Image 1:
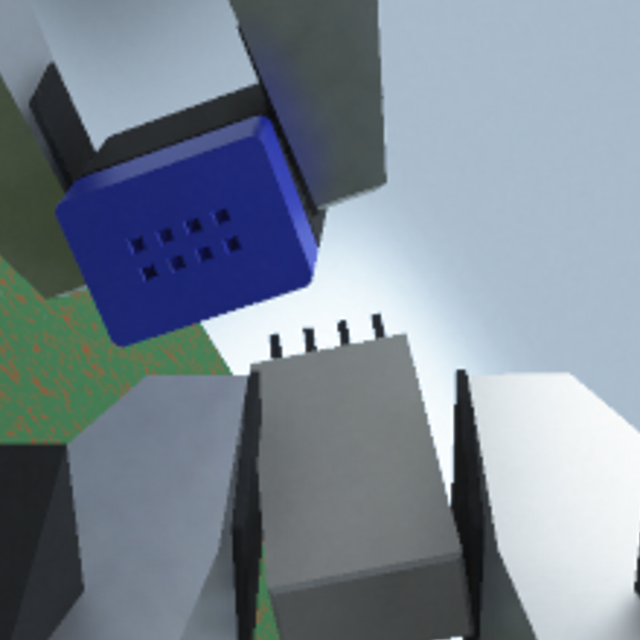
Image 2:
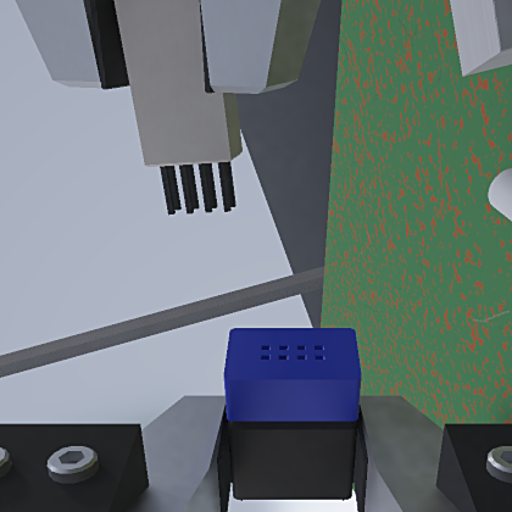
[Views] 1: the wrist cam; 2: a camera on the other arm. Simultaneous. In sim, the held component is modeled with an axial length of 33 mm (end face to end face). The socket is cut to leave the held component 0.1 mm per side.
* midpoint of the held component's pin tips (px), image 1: (328, 343)
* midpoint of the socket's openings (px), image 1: (184, 245)
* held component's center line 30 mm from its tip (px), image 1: (367, 579)
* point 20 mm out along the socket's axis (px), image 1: (147, 328)
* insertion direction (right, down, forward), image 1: [0.06, -0.46, 0.89]
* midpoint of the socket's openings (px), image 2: (292, 352)
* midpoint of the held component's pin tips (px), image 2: (202, 210)
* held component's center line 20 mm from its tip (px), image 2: (175, 34)
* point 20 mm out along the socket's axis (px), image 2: (292, 213)
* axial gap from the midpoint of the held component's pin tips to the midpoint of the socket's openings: 18.1 mm
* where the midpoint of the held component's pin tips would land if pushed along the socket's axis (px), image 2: (212, 330)
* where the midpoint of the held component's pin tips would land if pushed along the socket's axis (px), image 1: (341, 265)

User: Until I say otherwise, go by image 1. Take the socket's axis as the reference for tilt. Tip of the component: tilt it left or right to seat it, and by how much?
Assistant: Right by 9°

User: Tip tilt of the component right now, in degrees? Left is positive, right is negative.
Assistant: +9°

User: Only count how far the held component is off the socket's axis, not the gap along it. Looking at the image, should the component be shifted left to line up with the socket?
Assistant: Yes

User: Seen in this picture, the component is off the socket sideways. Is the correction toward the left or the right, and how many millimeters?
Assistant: Toward the left, 13.1 mm

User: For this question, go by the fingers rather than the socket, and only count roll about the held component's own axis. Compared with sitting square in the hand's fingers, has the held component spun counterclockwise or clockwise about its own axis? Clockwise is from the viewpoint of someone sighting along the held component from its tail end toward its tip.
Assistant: counterclockwise

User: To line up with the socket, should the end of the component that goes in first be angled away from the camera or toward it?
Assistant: away

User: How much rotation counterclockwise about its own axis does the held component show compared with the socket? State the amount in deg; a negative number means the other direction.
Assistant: -10

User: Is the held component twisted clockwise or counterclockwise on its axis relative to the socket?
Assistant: clockwise

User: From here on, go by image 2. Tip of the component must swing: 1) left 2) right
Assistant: 1

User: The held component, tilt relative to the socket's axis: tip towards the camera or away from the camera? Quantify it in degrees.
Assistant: towards, 9°

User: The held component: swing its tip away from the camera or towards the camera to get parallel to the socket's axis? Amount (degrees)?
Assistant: away, 9°
